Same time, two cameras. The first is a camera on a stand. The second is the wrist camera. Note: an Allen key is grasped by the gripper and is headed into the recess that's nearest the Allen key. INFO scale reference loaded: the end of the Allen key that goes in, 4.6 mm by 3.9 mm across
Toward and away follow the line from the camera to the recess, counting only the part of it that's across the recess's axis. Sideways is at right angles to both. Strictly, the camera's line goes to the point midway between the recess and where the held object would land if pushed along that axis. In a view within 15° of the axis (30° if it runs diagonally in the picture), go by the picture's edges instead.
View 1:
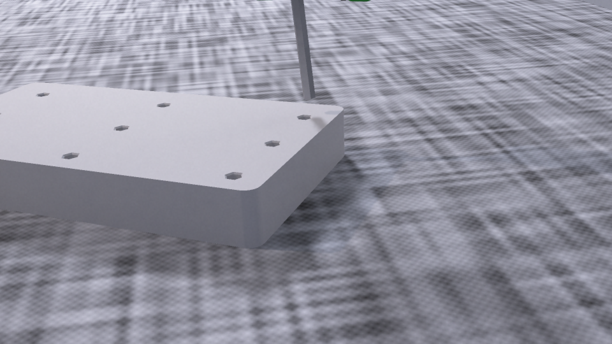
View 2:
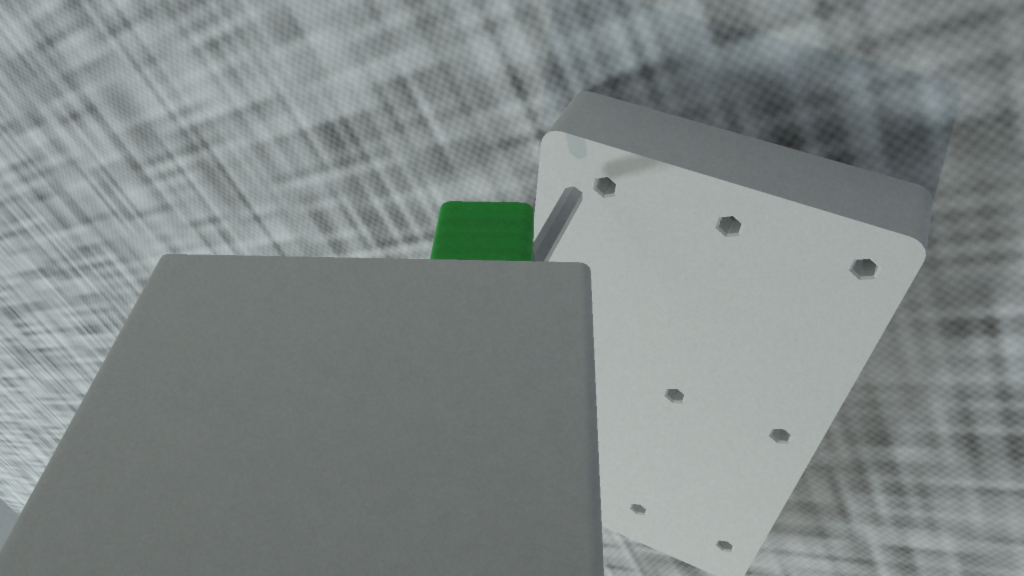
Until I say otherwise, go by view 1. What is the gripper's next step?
Tilt the Allen key's tail end 5° right, pivoting on its tip. Twist it 4° clockwise, as seen from its tail end. Shift the Allen key 2 mm left and 5 mm toward the camera. Then guide it straight in.
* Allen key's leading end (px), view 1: (309, 98)
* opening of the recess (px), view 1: (304, 117)
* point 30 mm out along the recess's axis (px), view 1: (300, 33)
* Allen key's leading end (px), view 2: (574, 193)
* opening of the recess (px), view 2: (605, 187)
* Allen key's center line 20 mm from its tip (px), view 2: (539, 255)
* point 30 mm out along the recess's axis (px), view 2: (552, 271)
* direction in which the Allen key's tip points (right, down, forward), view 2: [0.40, -0.69, 0.60]
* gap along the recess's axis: 6 mm
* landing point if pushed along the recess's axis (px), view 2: (583, 179)
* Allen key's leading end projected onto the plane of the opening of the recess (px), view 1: (310, 113)
